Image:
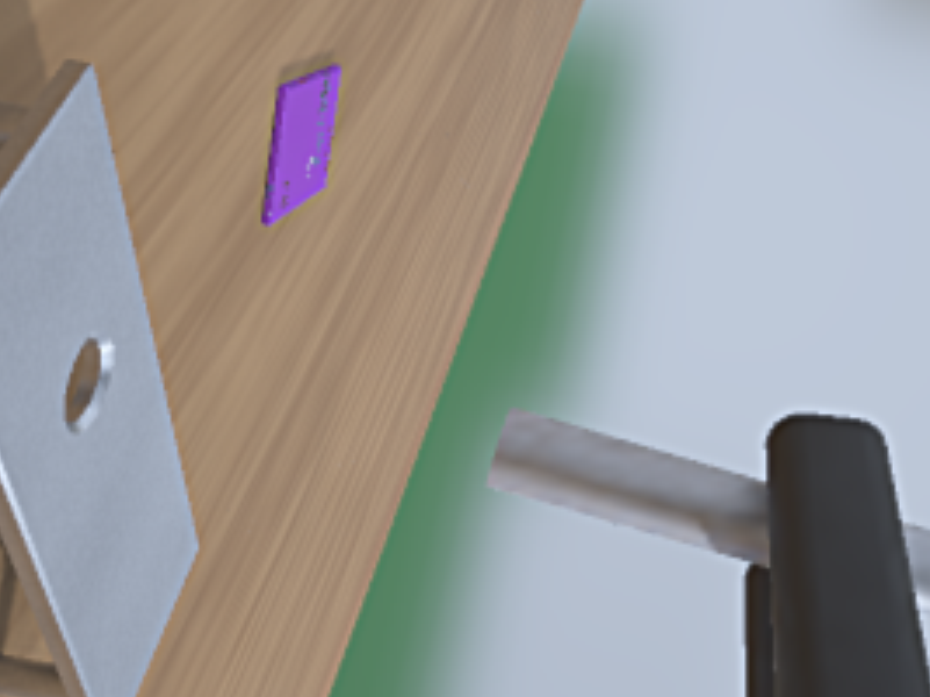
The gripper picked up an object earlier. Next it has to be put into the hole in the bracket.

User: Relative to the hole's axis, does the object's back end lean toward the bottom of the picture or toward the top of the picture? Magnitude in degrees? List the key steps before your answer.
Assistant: Tip at (499, 446)
30 mm back along its center line: (756, 521)
If it were straight, that would be at (763, 494)
The difference has a component of 27.4 px toward the bottom of the picture
At about 9.09 px/mm, that's 27.4 / 9.09 = 3.0 mm
Its back end leans asin(3.0 / 30) = 6° that way, so its tip points toward the top of the picture
Answer: down, 6 degrees

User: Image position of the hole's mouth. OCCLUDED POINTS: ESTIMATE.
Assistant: (89, 381)

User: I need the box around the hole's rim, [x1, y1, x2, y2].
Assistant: [68, 338, 109, 425]

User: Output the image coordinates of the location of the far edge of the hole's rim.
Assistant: (105, 384)

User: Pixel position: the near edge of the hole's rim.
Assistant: (72, 378)

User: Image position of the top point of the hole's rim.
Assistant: (101, 338)

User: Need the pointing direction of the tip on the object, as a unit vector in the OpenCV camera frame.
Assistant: [-0.96, -0.29, -0.06]

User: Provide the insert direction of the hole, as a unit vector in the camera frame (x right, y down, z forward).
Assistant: [-0.98, -0.19, -0.05]

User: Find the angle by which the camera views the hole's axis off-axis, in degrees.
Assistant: 69 degrees

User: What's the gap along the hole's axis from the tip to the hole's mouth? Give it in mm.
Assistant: 45.4 mm

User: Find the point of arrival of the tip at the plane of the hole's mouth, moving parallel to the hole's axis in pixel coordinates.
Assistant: (89, 370)

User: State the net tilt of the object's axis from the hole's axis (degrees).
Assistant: 6 degrees
